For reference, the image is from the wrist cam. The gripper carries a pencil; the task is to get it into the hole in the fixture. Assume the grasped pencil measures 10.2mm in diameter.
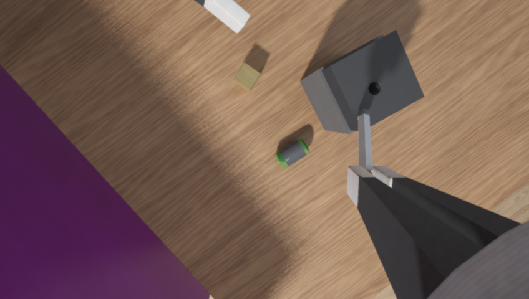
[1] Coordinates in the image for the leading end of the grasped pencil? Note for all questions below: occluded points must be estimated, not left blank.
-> (363, 113)

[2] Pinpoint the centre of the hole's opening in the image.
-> (374, 88)

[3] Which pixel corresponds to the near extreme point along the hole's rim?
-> (368, 89)

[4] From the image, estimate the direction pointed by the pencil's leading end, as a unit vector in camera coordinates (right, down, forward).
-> [0.29, -0.58, 0.76]

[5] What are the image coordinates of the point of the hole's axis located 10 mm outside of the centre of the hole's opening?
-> (380, 87)

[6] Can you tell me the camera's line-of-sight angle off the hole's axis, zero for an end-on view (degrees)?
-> 29

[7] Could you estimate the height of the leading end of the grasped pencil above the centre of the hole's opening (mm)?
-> 5.4

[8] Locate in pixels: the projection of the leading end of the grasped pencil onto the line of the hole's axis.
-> (377, 87)

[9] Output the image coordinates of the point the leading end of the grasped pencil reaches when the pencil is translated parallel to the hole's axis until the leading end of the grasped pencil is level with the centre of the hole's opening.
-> (360, 113)

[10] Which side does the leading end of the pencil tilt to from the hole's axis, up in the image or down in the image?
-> up

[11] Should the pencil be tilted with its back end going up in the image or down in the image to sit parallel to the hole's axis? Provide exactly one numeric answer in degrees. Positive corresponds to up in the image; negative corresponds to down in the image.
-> 26

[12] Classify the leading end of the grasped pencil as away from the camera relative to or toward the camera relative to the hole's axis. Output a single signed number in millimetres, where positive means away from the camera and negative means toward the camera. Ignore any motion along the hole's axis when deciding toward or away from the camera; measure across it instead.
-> -15.0

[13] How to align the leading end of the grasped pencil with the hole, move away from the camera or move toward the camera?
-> away

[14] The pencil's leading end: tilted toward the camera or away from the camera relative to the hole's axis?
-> away

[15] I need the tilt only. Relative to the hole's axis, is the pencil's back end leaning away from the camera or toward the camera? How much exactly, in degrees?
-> 27° toward
